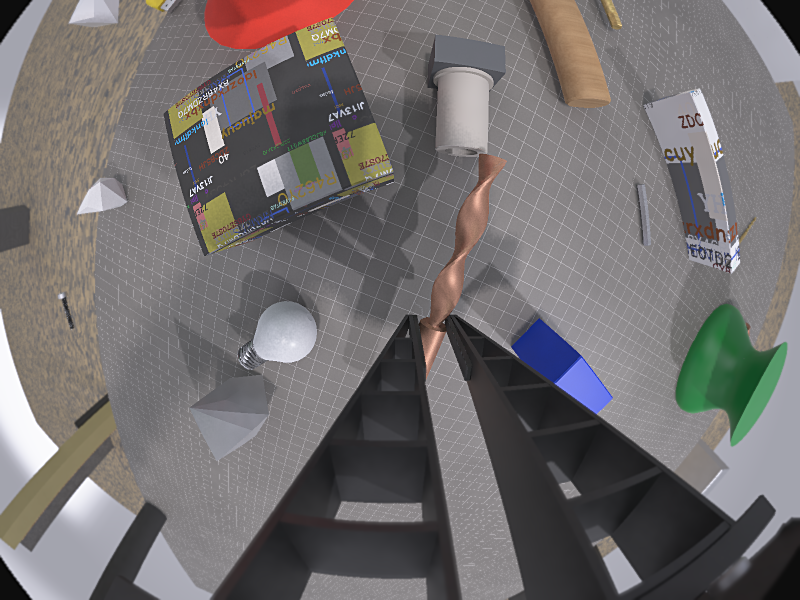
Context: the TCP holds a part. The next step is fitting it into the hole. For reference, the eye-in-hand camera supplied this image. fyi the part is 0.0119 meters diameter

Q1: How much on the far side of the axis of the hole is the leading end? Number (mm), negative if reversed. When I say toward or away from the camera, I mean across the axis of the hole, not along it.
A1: -10.0

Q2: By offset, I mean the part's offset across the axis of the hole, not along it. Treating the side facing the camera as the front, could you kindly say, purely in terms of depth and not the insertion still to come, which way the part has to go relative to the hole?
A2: Toward the back

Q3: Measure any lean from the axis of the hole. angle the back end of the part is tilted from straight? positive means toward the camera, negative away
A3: +4°

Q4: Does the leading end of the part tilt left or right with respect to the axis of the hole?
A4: Right

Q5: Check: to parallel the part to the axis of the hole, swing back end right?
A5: Yes
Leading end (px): (492, 157)
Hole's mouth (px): (461, 151)
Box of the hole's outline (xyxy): [444, 148, 477, 155]
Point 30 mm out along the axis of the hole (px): (456, 220)
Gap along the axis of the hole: 3.3 mm
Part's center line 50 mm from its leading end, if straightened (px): (481, 281)
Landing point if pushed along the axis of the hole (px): (493, 149)
